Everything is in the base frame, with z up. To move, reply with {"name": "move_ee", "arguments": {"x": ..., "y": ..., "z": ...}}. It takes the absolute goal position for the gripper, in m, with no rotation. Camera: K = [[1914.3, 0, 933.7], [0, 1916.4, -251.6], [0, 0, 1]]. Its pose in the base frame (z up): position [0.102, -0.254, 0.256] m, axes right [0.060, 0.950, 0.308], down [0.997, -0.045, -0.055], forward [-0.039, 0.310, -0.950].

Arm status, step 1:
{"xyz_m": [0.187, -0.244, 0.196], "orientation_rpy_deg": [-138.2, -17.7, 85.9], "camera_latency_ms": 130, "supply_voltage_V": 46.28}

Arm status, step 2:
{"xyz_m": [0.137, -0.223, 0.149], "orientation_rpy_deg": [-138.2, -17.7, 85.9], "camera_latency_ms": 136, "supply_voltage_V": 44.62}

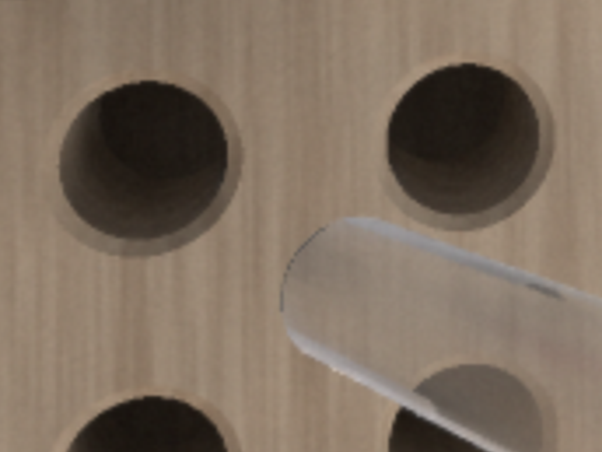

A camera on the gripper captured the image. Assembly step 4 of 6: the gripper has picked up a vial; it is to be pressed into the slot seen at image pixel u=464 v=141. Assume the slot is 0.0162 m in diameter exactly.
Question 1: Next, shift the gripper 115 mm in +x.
{"name": "move_ee", "arguments": {"x": 0.252, "y": -0.223, "z": 0.149}}
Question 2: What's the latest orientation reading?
[-138.2, -17.7, 85.9]
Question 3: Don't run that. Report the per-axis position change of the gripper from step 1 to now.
[-0.050, 0.021, -0.047]
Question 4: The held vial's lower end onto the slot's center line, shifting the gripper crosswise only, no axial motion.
{"name": "move_ee", "arguments": {"x": 0.131, "y": -0.210, "z": 0.149}}
